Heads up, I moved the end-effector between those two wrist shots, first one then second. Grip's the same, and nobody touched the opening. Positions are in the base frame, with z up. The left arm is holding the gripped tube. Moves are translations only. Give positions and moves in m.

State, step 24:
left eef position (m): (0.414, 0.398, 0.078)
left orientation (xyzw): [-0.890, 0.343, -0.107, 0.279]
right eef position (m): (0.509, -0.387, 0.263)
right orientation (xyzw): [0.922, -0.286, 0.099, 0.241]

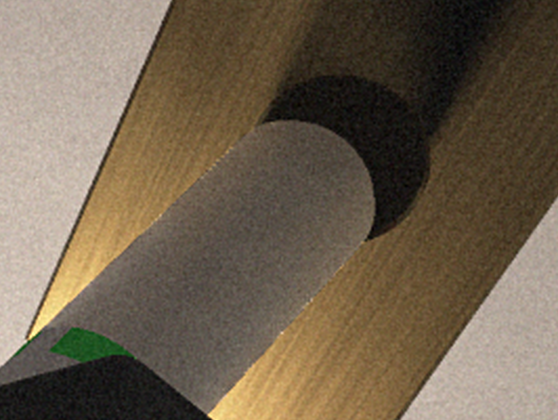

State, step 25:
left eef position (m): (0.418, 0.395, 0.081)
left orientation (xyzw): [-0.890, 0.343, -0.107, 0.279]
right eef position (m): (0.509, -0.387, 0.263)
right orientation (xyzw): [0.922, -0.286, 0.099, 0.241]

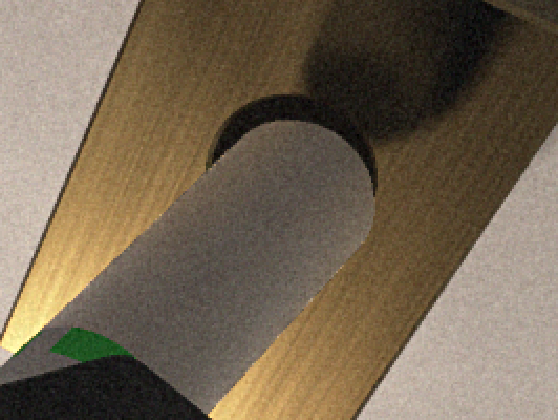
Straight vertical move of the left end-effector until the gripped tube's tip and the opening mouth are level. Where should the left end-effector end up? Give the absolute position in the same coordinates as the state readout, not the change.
(0.418, 0.395, 0.075)
